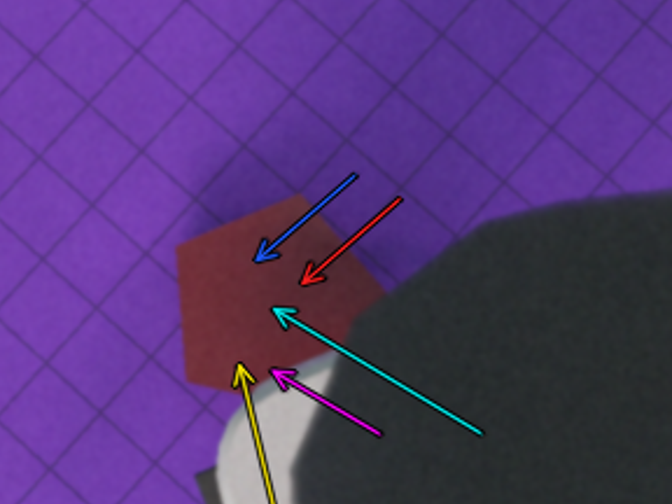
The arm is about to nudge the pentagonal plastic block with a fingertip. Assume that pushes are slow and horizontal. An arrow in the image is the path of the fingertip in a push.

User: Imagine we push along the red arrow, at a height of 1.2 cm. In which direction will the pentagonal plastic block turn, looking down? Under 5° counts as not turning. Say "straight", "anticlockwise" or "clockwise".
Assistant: straight
